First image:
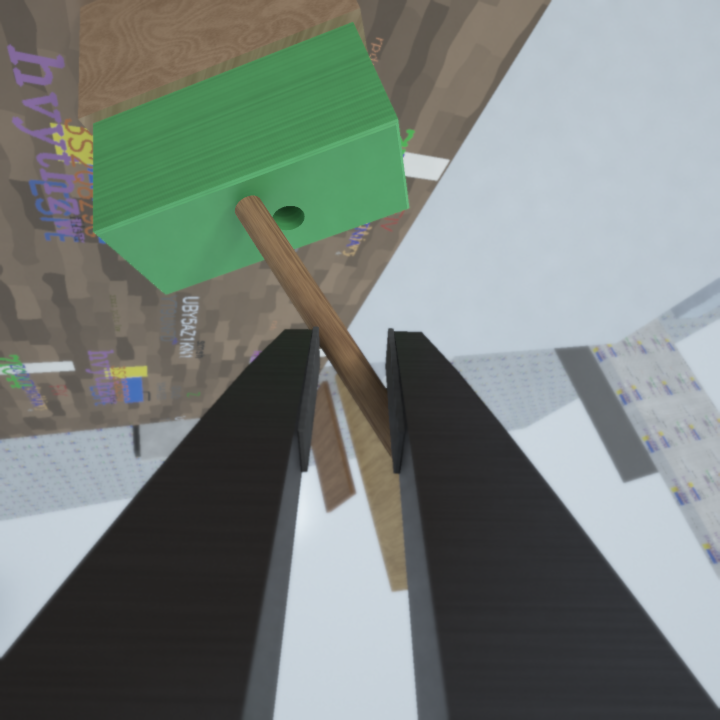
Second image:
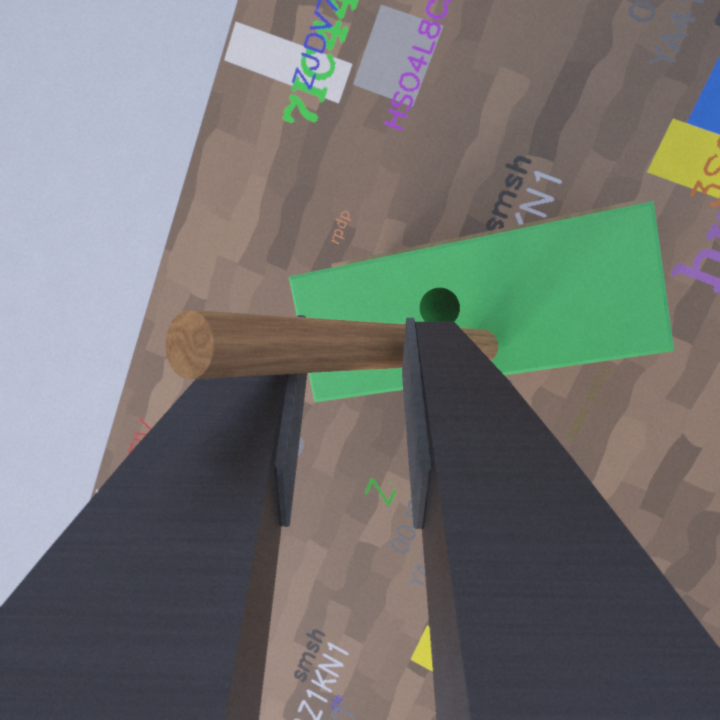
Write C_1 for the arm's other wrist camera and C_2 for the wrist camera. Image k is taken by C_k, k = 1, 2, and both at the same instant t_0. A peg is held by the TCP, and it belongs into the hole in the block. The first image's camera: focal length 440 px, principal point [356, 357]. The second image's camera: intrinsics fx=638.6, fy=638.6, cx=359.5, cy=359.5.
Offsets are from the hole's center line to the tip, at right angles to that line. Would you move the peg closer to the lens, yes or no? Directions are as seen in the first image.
No
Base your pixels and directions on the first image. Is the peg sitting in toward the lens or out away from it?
in
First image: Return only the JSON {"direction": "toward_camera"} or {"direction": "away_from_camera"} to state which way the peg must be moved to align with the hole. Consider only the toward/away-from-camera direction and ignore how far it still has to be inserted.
{"direction": "away_from_camera"}
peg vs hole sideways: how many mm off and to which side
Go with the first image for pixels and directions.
9.0 mm, left
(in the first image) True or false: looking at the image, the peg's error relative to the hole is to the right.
False
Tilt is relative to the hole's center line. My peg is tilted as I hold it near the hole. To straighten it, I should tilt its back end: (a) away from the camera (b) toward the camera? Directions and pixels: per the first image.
b
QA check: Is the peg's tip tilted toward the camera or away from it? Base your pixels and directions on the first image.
The tip is tilted 7.6° toward the camera.
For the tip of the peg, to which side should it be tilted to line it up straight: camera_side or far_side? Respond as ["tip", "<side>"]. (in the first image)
["tip", "far_side"]
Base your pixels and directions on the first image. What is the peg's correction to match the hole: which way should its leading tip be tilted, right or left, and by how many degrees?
Right, 17.5 degrees
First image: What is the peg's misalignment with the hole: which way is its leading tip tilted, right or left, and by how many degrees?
Left, 17.5 degrees
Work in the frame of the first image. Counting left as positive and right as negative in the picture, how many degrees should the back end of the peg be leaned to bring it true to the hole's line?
17.5°
